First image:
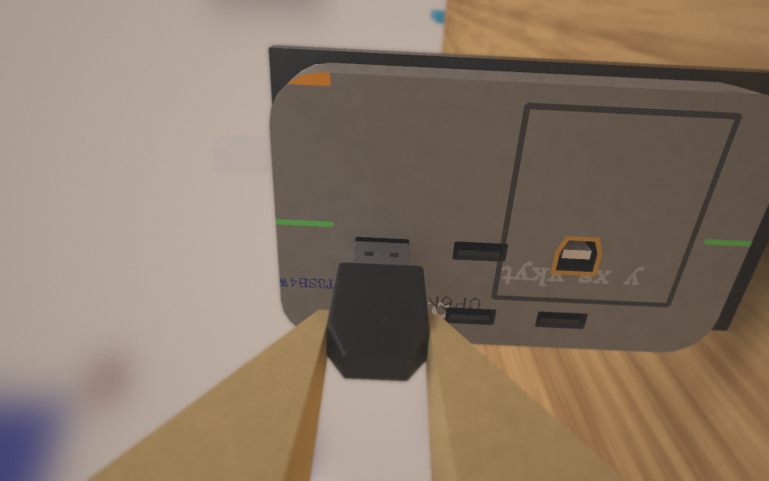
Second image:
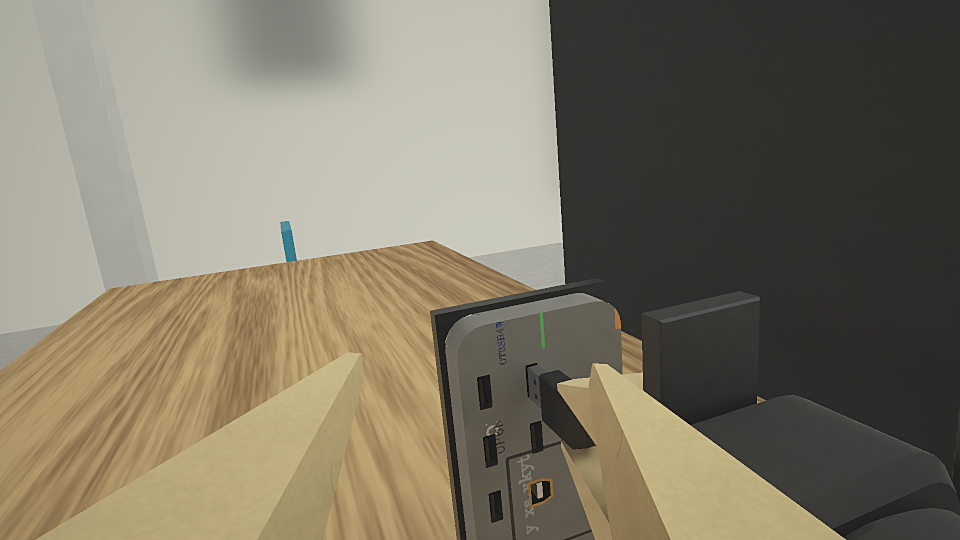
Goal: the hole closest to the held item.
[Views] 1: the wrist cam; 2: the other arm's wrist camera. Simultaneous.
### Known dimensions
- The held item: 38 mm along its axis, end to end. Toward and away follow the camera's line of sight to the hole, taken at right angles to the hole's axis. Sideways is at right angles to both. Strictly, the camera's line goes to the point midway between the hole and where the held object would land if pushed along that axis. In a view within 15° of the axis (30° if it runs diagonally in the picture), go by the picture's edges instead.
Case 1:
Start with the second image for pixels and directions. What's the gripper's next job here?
It's lined up and straight, so slide it straight in.
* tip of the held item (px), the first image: [381, 250]
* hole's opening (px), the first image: [382, 247]
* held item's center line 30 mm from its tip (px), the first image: [377, 336]
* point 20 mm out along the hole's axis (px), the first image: [379, 297]
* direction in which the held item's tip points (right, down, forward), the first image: [0.01, -0.45, 0.89]
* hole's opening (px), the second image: [532, 380]
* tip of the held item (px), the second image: [534, 381]
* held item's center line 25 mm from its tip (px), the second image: [570, 411]
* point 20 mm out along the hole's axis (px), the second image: [560, 403]
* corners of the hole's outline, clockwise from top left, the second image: [525, 365], [537, 362], [539, 394], [527, 397]
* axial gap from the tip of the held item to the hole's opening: 1.5 mm
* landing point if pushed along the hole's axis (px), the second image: [532, 380]
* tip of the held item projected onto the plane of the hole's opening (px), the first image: [381, 247]
